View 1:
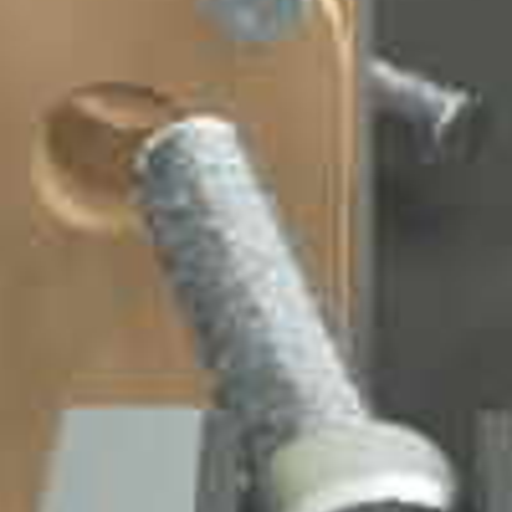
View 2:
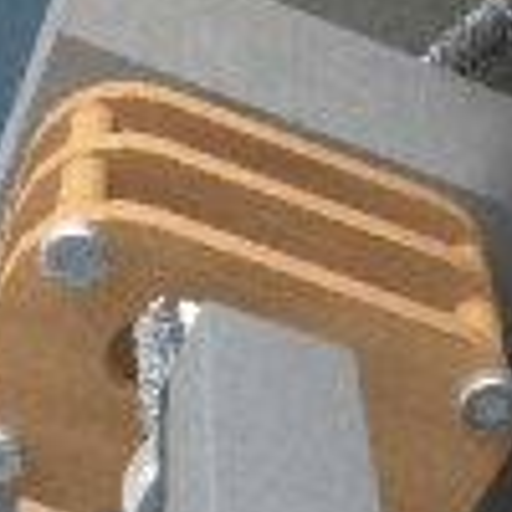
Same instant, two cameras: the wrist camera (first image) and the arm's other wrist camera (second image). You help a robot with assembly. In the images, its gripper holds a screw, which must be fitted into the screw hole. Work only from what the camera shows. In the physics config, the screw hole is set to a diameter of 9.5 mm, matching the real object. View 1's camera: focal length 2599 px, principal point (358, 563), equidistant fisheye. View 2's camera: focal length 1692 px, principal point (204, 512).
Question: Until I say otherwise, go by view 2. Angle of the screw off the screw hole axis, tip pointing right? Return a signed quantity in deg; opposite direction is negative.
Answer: -4
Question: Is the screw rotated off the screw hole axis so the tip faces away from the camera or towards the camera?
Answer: Away
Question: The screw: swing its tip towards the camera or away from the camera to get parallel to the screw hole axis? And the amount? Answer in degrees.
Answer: 15 degrees towards
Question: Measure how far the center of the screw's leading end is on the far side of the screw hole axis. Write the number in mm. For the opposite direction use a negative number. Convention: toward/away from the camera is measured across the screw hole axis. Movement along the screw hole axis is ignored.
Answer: -4.8
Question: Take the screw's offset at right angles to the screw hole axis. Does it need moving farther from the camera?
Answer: Yes.
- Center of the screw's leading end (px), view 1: (191, 170)
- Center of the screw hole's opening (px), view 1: (117, 161)
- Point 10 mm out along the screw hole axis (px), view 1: (104, 242)
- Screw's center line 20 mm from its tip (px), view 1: (264, 337)
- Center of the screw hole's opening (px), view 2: (160, 361)
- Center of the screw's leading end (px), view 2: (172, 334)
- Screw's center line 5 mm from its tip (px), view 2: (175, 351)
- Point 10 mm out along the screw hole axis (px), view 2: (156, 419)
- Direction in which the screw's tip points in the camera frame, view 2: [-0.08, -0.42, 0.90]
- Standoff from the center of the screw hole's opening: 2.2 mm
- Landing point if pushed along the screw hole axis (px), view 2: (173, 322)
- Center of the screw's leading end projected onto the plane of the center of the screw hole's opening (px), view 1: (193, 153)
